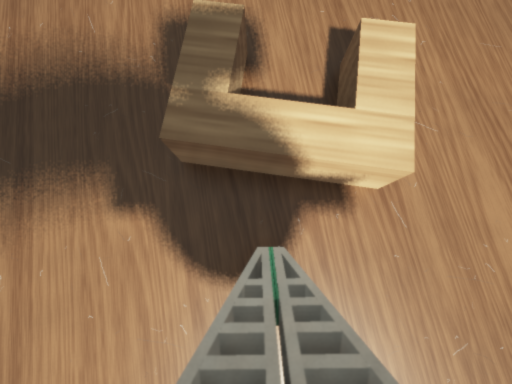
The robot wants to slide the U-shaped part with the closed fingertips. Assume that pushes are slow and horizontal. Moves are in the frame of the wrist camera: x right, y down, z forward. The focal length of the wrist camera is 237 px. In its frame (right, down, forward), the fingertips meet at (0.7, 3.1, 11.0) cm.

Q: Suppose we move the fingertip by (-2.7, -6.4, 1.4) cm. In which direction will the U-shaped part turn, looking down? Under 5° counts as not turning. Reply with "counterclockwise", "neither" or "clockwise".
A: clockwise
